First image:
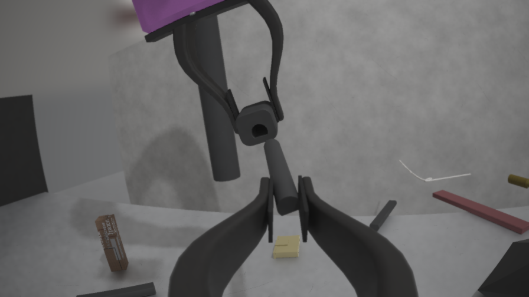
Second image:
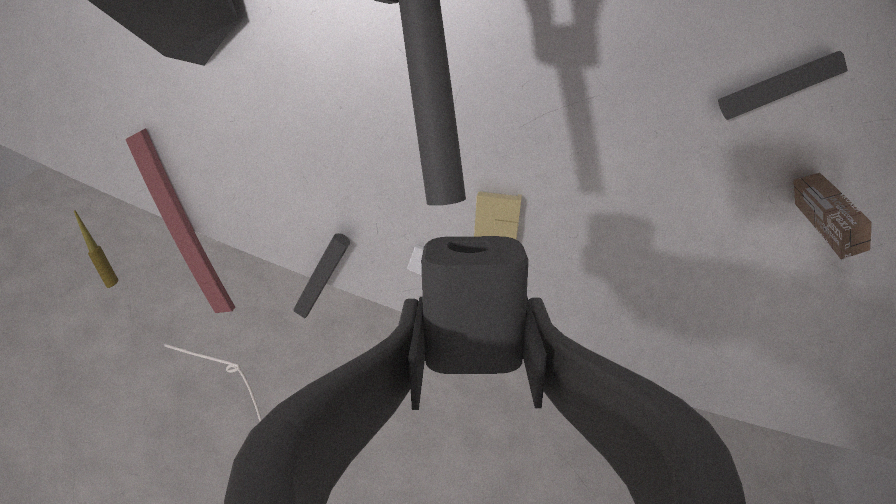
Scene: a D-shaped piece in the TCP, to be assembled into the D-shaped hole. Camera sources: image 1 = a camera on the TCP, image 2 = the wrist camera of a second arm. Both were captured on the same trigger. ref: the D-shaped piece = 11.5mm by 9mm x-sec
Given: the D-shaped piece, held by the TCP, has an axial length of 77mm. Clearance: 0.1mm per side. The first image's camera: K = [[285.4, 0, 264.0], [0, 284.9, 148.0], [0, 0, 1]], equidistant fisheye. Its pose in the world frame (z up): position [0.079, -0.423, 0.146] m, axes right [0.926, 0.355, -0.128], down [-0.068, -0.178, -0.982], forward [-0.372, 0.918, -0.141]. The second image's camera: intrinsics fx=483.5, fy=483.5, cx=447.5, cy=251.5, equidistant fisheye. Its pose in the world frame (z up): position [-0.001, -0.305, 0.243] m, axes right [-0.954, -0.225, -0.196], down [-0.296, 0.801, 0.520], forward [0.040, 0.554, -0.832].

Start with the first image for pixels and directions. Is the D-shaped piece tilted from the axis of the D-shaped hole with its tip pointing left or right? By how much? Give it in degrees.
left, 7.6°
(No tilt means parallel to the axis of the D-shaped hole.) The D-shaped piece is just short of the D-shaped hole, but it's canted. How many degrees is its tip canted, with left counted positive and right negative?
+7.6°
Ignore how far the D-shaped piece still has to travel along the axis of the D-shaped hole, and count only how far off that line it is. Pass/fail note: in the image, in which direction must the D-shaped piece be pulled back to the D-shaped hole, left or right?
Left
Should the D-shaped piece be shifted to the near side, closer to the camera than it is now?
Yes
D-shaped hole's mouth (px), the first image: [259, 132]
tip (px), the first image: [271, 146]
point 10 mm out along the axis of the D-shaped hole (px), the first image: [258, 136]
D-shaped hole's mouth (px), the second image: [469, 245]
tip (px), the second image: [446, 201]
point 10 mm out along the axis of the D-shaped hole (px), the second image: [469, 210]
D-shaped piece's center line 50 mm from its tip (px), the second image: [423, 29]
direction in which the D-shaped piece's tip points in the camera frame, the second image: [0.13, 0.95, 0.28]
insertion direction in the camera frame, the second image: [0.01, 0.94, 0.35]
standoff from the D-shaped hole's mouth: 10.1 mm
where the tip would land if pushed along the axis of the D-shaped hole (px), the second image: [446, 234]
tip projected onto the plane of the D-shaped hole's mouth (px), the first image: [272, 141]
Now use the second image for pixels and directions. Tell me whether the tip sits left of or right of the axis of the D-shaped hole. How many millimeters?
left, 6.4 mm
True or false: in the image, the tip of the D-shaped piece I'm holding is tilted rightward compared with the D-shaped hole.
True
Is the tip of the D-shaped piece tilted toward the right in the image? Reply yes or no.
yes
